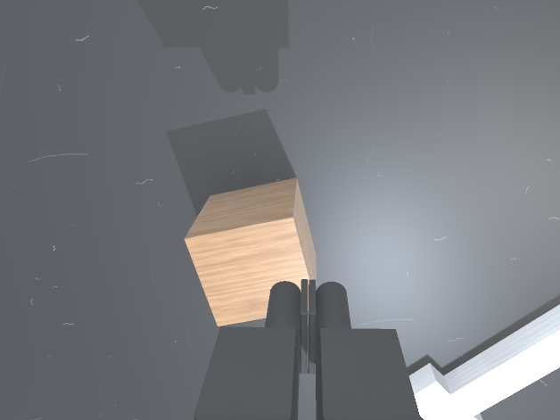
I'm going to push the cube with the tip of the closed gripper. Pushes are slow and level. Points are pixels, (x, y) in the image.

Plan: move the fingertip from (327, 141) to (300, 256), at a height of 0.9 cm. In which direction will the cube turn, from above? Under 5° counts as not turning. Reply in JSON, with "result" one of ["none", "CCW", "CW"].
{"result": "CW"}
